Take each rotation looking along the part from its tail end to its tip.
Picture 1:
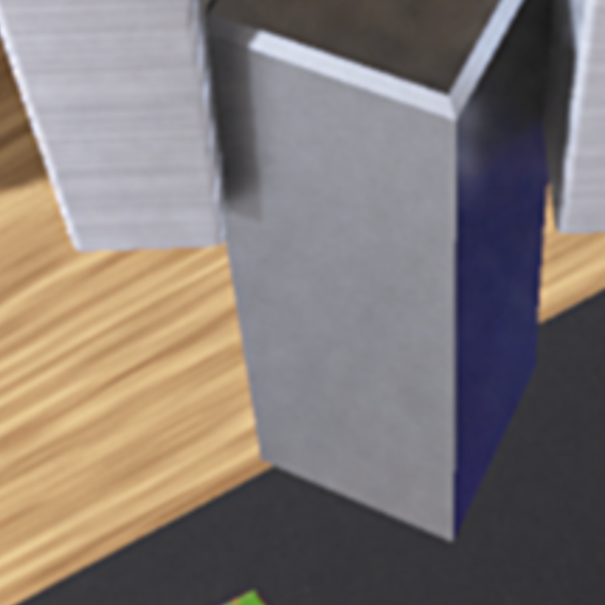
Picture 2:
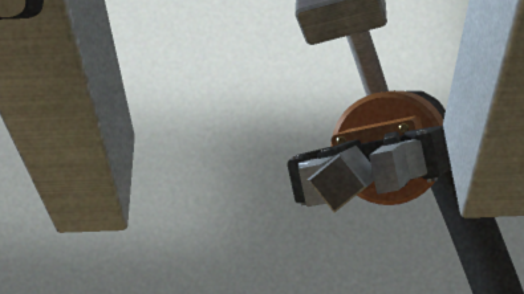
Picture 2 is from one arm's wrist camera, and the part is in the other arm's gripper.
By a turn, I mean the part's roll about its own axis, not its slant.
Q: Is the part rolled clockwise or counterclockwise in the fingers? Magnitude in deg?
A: 27.6 degrees clockwise
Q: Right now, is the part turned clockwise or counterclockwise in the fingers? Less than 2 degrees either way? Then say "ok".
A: Clockwise
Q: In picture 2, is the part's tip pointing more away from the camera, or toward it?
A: Toward
